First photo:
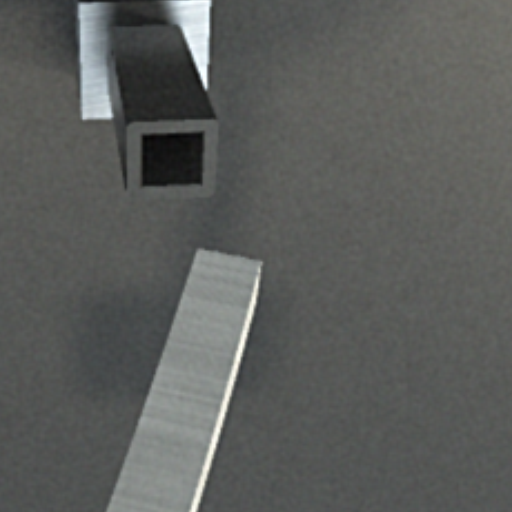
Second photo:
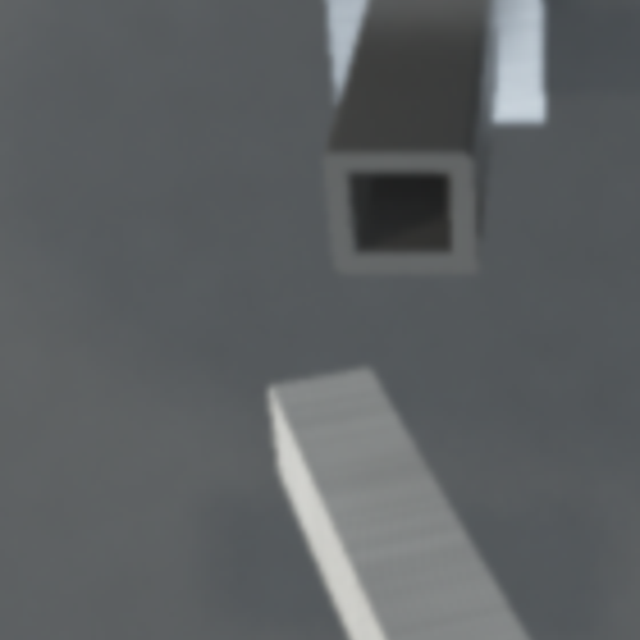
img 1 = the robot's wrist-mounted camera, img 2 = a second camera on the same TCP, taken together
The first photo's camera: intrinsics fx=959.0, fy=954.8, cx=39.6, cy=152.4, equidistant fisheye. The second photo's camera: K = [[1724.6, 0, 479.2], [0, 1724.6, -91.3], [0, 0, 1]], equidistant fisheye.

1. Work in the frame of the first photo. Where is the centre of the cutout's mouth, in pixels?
(171, 160)
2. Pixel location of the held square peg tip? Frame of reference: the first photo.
(228, 273)
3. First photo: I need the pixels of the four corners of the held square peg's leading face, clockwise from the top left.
(201, 248), (258, 260), (253, 297), (199, 285)
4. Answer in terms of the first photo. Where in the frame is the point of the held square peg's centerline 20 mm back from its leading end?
(195, 380)
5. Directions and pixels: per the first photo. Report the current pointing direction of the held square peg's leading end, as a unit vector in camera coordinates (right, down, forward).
[0.34, -0.65, 0.68]
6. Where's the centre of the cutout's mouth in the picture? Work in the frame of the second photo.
(401, 215)
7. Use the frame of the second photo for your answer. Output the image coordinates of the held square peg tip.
(323, 418)
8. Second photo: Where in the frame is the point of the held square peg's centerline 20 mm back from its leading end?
(376, 525)
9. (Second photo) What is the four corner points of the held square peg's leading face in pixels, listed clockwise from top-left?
(274, 386), (363, 370), (371, 448), (284, 464)
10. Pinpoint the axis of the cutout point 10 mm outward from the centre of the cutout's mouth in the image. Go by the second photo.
(391, 269)
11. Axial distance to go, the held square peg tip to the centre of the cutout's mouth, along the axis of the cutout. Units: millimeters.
34 mm
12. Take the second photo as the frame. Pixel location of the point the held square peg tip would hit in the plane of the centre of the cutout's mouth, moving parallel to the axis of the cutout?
(366, 216)
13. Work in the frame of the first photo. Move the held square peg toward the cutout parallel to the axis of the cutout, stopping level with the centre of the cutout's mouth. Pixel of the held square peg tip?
(193, 158)
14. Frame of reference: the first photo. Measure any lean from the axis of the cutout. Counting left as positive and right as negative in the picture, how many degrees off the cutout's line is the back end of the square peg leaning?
24°
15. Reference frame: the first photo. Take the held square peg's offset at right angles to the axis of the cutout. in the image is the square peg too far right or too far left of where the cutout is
too far right
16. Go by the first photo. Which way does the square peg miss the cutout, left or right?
right
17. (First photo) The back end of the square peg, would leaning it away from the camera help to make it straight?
No
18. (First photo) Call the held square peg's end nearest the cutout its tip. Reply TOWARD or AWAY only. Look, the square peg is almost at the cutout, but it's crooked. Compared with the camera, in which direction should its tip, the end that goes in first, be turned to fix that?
AWAY
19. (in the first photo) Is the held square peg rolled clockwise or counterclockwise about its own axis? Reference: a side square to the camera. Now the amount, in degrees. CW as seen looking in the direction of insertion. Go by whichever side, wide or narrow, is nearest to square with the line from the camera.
7° counterclockwise
